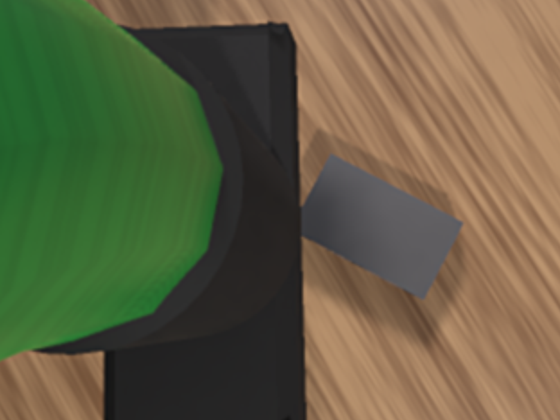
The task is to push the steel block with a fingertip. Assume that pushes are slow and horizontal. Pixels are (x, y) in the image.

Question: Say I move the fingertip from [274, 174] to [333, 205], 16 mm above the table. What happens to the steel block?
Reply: It slides along with almost no turn.

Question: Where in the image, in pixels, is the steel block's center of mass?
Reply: [377, 228]
